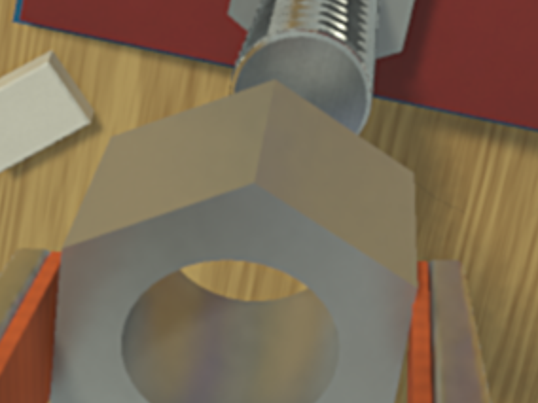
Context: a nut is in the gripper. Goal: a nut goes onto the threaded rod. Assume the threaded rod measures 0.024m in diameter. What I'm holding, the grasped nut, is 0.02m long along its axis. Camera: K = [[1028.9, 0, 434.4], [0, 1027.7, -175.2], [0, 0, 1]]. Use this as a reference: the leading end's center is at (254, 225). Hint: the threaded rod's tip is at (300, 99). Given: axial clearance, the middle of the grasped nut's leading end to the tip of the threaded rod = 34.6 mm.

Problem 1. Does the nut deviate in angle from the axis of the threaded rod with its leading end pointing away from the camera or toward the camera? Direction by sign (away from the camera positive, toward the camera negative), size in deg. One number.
-6.8
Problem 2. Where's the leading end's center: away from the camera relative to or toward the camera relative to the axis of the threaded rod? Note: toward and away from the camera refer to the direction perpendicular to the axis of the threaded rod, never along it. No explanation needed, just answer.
Away
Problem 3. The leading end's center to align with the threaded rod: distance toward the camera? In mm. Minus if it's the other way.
+1.7
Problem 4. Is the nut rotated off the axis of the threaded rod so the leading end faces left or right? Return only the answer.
Left
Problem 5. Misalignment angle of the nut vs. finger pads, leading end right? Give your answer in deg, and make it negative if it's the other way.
-1.0
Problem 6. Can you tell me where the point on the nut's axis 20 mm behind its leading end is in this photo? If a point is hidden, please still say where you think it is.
(231, 346)
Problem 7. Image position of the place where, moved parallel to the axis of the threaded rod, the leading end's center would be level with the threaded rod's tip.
(285, 105)
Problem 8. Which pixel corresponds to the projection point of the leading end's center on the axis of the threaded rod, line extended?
(273, 217)
